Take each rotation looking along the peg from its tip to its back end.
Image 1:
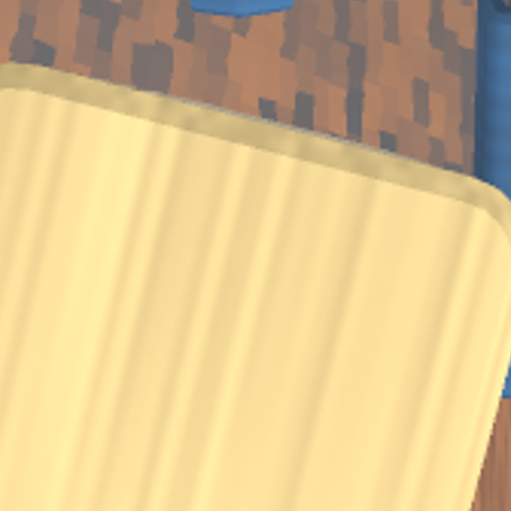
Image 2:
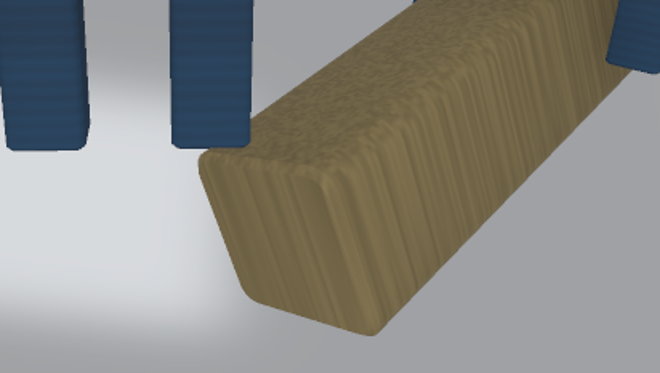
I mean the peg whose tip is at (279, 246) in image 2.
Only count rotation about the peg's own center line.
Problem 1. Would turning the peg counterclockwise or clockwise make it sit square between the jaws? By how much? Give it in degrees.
Clockwise, 15°
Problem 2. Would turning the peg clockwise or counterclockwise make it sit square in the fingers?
Clockwise
